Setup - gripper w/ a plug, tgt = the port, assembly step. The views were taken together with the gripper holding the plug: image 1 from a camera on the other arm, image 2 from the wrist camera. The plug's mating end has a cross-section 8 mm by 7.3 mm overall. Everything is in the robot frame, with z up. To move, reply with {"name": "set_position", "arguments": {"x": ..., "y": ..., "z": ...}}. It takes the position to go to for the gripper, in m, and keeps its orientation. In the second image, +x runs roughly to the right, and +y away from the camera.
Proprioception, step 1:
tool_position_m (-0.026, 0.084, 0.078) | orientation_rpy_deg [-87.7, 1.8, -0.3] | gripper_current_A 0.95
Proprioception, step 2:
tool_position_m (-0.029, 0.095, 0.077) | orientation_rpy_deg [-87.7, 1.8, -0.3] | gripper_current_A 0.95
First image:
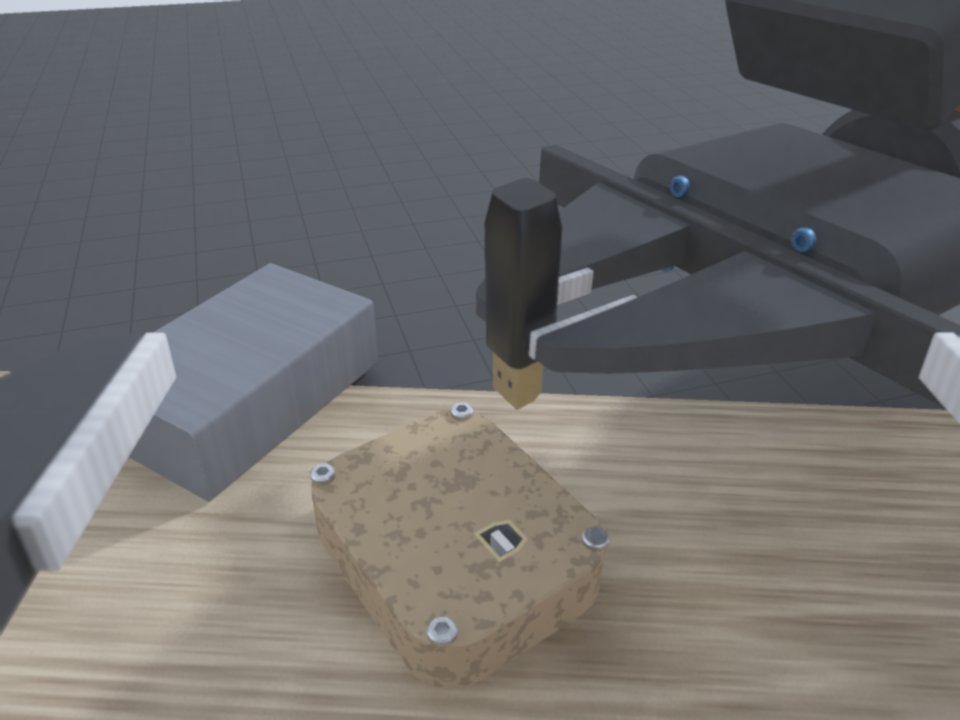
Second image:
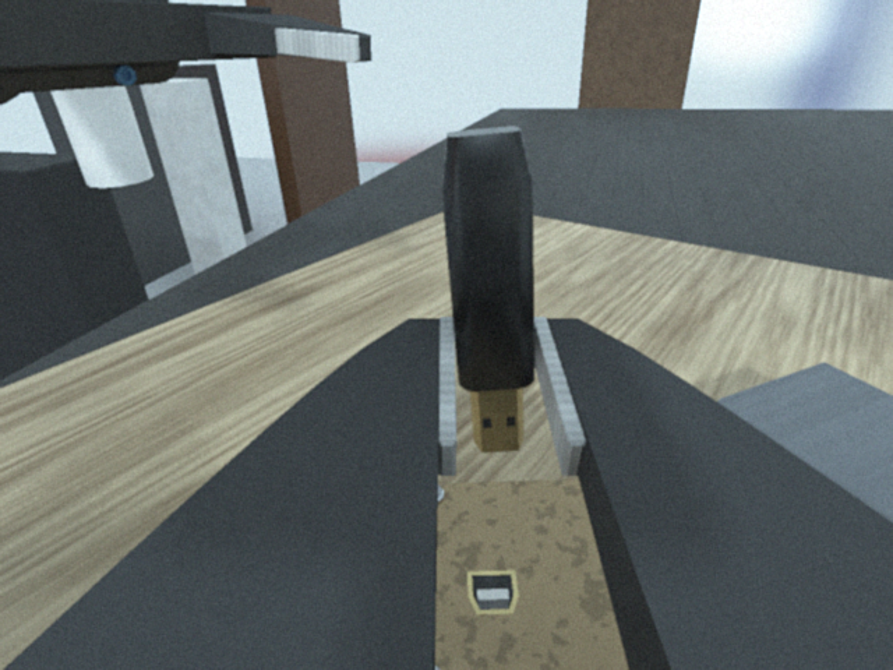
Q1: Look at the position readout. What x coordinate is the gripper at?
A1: -0.029 m
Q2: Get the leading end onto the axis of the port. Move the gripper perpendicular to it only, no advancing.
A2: {"name": "set_position", "arguments": {"x": -0.029, "y": 0.098, "z": 0.077}}
